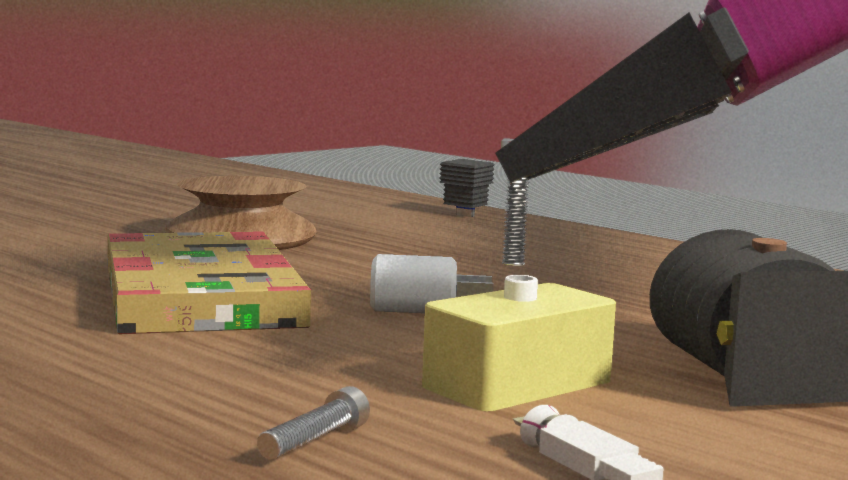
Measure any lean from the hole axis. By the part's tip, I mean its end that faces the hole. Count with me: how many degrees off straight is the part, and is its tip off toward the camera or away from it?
6 degrees, toward the camera.

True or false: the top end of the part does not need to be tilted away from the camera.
True

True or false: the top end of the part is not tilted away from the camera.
False

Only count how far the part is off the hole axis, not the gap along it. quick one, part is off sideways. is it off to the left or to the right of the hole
to the left

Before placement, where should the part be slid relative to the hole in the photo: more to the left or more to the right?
It should be slid more to the right.

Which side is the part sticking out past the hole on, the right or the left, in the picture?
left

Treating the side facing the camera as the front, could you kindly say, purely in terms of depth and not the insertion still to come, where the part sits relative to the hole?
In front of it
